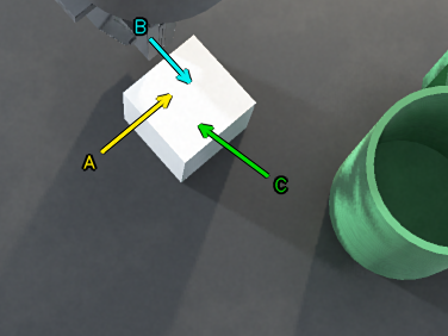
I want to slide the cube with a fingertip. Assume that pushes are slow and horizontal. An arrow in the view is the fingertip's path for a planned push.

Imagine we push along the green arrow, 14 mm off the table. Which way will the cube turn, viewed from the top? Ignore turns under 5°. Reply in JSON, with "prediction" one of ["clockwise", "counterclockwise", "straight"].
{"prediction": "straight"}

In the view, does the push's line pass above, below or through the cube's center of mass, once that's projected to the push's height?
Through it

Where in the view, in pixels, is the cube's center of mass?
[187, 111]
